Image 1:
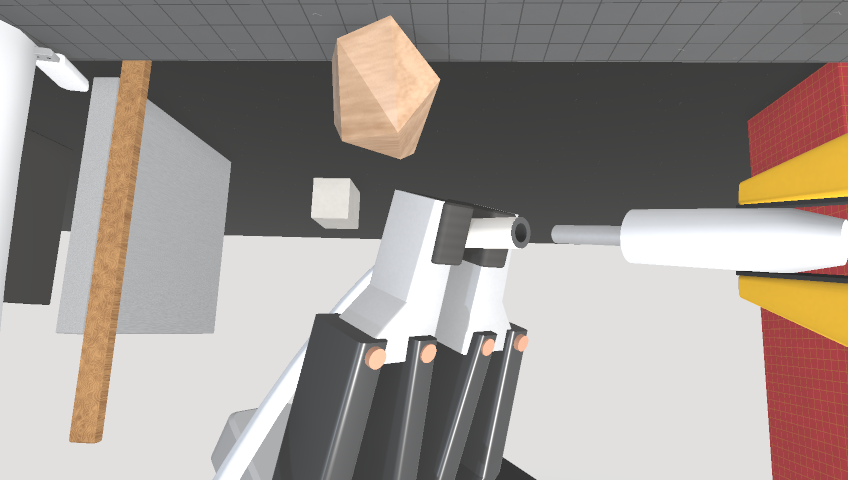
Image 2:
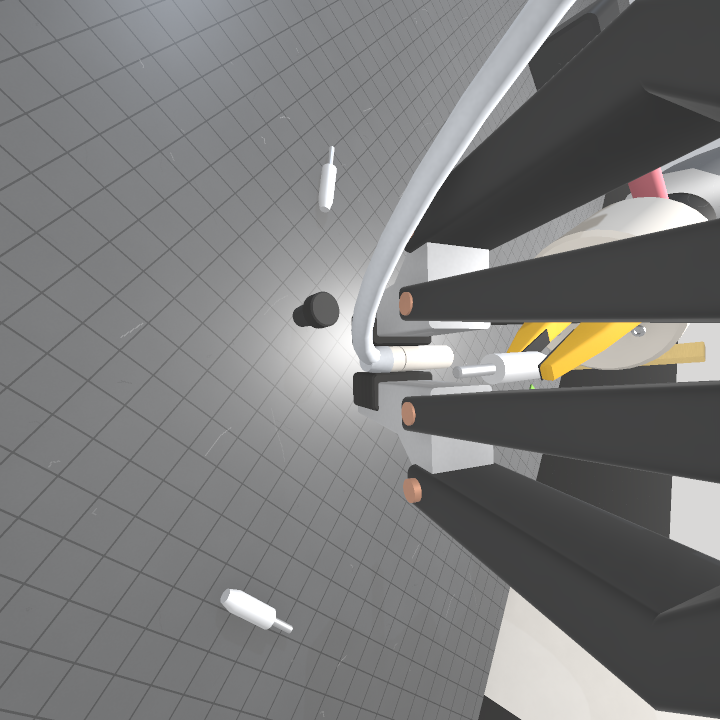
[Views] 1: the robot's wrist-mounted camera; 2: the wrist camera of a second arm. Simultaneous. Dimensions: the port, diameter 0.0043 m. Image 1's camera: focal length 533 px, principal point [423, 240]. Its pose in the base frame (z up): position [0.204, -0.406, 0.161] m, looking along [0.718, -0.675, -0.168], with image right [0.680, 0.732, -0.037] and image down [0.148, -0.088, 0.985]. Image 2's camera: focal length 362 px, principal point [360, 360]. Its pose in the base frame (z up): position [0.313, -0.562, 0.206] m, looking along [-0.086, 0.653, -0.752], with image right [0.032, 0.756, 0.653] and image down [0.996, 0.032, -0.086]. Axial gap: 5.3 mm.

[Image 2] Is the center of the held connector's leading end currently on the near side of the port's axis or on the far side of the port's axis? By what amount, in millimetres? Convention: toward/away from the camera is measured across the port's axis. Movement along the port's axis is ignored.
0.3 mm to the far side
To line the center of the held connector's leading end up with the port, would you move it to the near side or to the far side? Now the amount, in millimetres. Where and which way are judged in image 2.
0.3 mm to the near side
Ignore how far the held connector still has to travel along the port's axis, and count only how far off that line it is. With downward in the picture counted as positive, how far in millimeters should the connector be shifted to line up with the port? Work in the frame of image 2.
-5.1 mm
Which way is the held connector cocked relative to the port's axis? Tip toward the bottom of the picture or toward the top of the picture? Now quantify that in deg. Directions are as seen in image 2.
1° down
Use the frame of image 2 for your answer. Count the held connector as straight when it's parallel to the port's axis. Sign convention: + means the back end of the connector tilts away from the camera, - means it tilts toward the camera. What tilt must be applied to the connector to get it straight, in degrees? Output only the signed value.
+2
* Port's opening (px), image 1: [520, 232]
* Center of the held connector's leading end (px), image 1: [554, 234]
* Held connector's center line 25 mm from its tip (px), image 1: [669, 237]
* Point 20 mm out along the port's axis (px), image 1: [605, 231]
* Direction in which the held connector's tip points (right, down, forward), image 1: [-0.67, -0.03, 0.74]
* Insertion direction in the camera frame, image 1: [-0.68, 0.00, 0.73]
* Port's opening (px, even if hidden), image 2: [444, 356]
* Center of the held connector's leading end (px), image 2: [456, 372]
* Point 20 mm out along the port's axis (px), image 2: [484, 355]
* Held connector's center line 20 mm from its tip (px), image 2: [495, 368]
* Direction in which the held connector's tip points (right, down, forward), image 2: [-0.83, 0.05, -0.55]
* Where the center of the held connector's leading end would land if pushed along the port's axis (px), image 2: [444, 373]
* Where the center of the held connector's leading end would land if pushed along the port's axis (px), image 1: [534, 234]
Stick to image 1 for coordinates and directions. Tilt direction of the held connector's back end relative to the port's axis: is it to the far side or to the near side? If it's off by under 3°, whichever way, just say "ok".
ok
